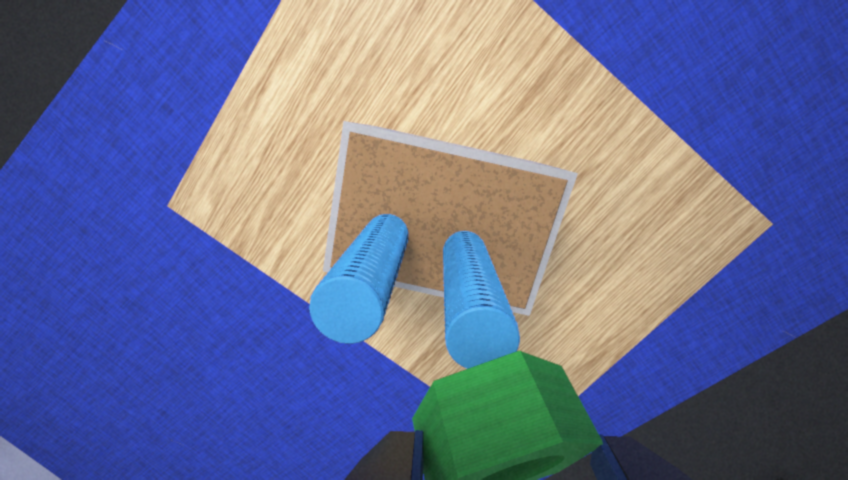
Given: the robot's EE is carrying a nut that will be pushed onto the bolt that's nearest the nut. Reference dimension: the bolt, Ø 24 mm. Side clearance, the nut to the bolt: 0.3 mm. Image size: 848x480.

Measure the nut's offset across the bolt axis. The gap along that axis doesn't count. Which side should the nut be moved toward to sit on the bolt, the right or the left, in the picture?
right
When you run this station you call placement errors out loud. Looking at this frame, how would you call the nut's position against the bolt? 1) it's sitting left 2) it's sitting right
1
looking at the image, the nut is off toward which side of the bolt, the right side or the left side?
the left side
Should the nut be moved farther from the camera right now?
No
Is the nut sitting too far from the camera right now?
Yes
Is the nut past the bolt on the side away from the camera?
Yes
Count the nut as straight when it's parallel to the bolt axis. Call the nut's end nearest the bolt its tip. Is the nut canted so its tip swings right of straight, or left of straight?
Left
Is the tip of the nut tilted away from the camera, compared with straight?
No
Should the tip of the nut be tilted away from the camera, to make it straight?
Yes
